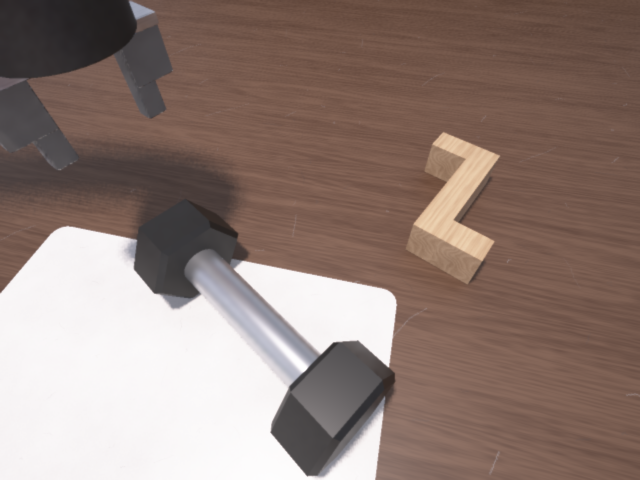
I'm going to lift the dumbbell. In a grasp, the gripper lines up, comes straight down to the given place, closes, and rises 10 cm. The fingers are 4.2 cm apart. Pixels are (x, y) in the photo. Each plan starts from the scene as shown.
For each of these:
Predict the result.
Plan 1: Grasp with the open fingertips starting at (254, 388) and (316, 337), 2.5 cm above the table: It swings in the fingers, since they grip too far from its center of mass.
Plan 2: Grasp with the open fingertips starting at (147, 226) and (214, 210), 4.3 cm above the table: It slips out as the fingers close.
